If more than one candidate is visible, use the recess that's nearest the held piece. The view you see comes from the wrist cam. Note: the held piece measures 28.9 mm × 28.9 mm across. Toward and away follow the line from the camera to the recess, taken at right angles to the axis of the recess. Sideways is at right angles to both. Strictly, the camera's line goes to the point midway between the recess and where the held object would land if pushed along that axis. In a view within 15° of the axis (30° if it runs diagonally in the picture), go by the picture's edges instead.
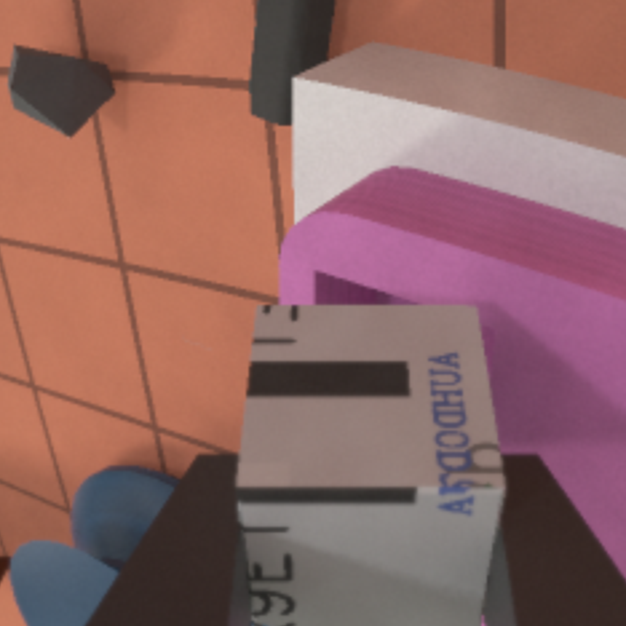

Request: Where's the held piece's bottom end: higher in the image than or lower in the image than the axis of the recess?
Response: Higher
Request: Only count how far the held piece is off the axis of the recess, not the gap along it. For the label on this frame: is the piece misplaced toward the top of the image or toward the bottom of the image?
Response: Top
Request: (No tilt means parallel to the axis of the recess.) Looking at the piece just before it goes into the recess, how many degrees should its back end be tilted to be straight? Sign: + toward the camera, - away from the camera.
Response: -15°
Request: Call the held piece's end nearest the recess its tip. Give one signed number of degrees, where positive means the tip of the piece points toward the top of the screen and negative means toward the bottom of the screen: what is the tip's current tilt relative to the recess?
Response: 29
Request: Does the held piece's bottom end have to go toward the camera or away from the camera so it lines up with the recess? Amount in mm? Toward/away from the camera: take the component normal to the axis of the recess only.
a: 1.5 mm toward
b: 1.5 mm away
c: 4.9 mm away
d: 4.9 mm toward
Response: c
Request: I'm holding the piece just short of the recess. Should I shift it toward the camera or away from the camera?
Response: I should shift it away from the camera.
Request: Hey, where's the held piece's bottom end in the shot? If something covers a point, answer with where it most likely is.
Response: (365, 386)
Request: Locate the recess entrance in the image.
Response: (396, 381)
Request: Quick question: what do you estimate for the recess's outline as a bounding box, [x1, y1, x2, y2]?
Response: [314, 269, 496, 490]
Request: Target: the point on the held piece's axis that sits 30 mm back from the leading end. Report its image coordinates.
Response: (368, 548)
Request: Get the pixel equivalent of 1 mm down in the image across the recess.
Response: 6.6
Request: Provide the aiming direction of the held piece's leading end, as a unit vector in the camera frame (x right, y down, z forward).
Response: [0.00, -0.74, 0.67]
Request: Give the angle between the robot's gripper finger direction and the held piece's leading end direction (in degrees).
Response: 0°
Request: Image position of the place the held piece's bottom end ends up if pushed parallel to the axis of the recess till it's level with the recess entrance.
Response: (400, 352)
